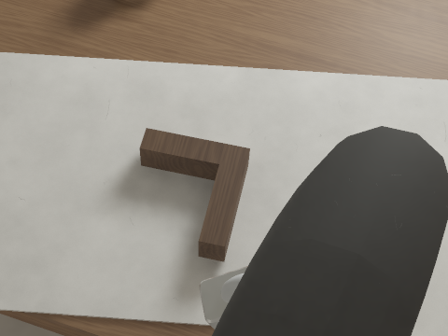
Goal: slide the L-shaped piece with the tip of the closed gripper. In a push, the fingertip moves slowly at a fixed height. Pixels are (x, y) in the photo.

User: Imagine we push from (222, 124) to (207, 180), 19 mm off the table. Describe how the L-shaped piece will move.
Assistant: It slides along with almost no turn.

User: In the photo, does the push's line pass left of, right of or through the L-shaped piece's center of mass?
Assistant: Through it
